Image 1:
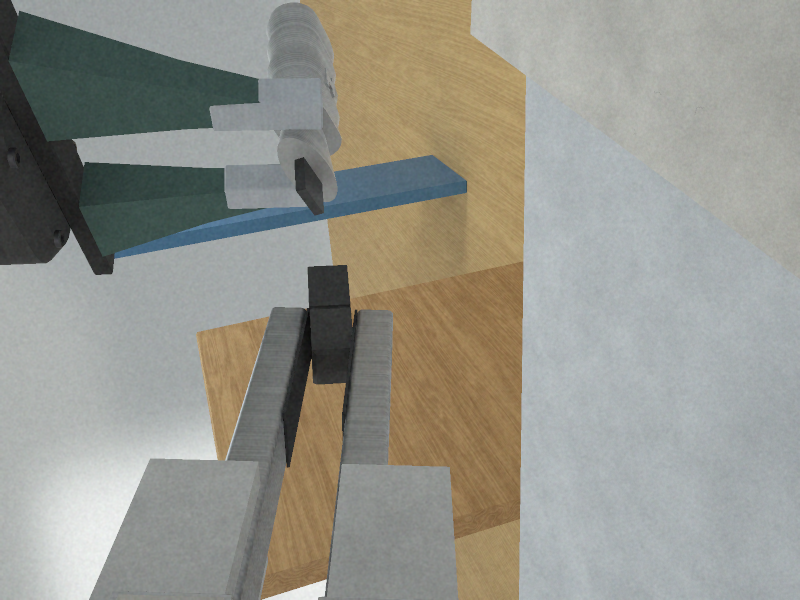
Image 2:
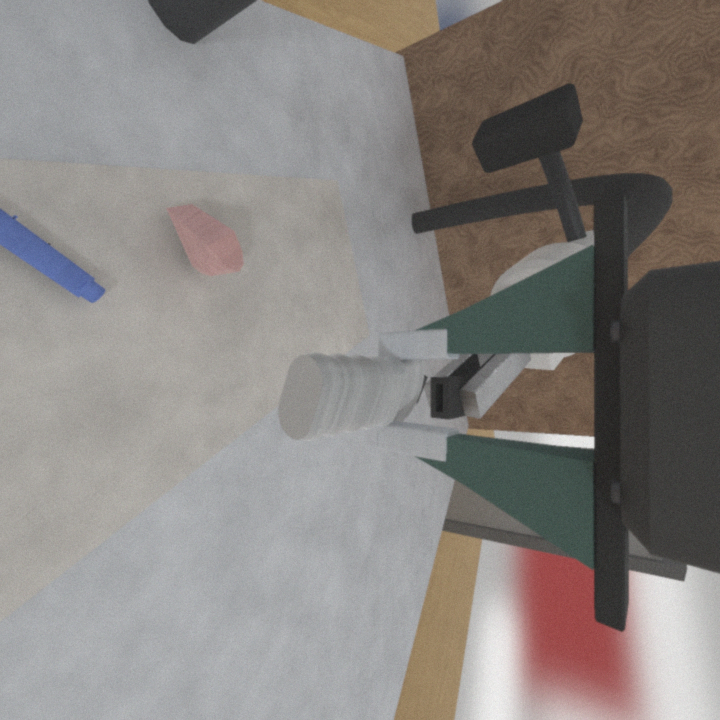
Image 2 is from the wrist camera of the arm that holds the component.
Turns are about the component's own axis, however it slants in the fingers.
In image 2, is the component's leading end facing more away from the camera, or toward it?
away
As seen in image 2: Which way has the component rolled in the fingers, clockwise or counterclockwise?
clockwise
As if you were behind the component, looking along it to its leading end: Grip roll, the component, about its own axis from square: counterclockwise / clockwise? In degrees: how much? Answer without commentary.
clockwise, 23.0°
